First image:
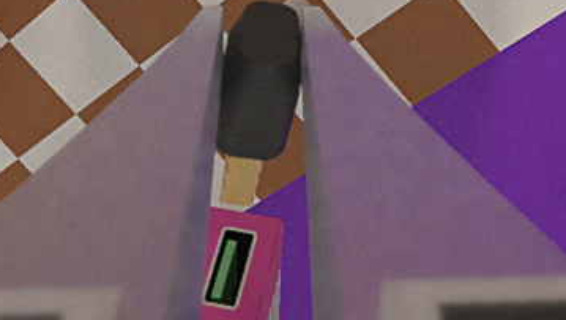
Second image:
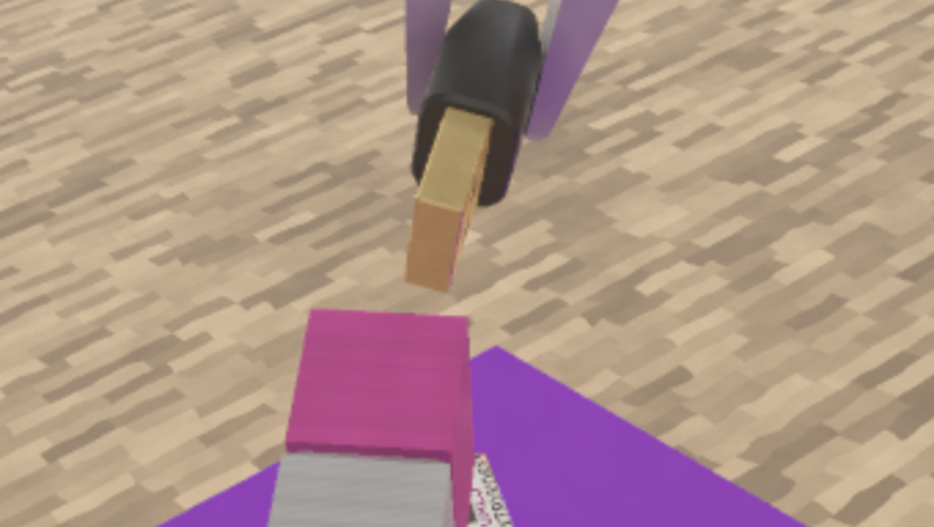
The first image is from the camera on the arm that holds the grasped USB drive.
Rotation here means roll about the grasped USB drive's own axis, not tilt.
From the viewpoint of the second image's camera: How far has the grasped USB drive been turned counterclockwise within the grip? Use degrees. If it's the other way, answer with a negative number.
3

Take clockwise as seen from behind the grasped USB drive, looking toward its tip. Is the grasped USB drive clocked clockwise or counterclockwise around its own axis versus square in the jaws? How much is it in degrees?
clockwise, 3°
